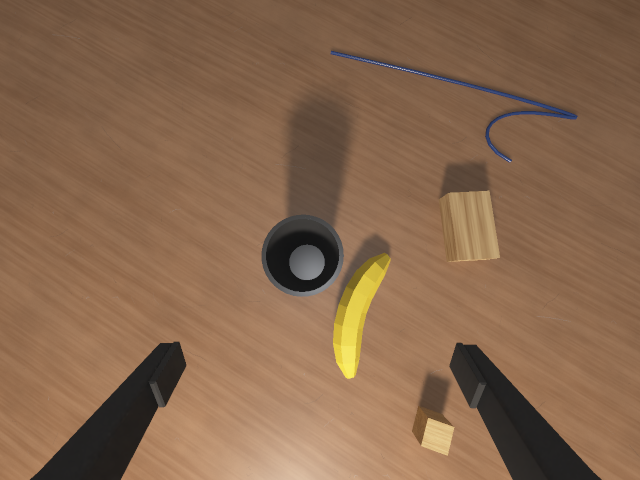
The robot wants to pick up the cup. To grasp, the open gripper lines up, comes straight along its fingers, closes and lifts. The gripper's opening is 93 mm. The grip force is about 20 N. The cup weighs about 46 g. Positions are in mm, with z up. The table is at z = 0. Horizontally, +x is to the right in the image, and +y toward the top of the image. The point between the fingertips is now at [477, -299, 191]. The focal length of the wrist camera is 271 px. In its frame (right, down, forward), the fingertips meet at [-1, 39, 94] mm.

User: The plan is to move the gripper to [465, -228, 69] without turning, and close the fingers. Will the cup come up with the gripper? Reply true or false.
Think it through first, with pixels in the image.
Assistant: Open fingertips: [248, 225] and [360, 225]
Their height above the table: 69 mm
Way in: clear.
The fingers overlap it by 21 mm from their tips.
Width at the pads: 55 mm
Once gripped, the pads press on it about 20° from head-on.
Weight: about 46 g
Center of mass: [305, 259]
The pads can hold that.
Answer: true

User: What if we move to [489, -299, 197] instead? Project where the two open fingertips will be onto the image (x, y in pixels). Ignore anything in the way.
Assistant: [212, 358] and [499, 359]

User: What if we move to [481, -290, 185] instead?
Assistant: [204, 322] and [452, 323]
